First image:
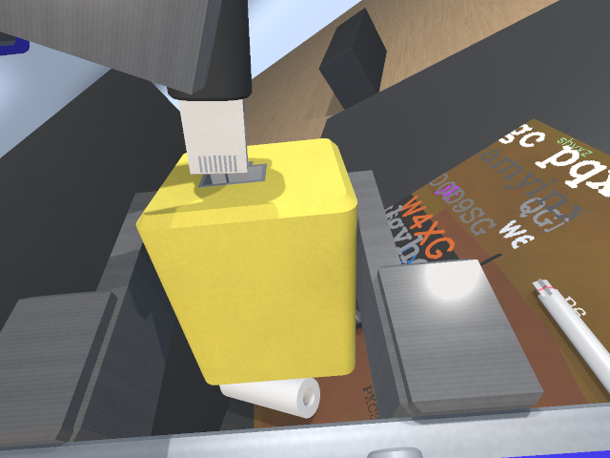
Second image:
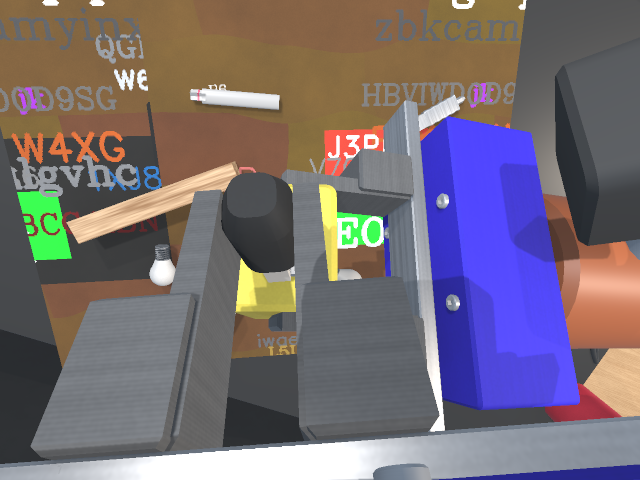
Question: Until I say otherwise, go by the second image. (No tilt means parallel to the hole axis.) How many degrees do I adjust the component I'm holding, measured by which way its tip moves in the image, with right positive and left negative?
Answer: -3°
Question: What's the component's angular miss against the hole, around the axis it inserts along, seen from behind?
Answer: 5 degrees counterclockwise
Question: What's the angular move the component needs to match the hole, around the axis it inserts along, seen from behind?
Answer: 5 degrees clockwise
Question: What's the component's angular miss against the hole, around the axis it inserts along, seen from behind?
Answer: 5 degrees counterclockwise
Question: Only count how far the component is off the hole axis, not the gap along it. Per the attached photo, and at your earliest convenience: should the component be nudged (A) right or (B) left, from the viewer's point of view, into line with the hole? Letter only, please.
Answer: A
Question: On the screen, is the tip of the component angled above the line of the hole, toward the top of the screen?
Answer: No
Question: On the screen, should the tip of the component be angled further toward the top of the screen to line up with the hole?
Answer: Yes
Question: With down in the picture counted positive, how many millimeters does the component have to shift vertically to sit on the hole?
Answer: -3.0 mm
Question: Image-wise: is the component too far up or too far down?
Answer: Too far down
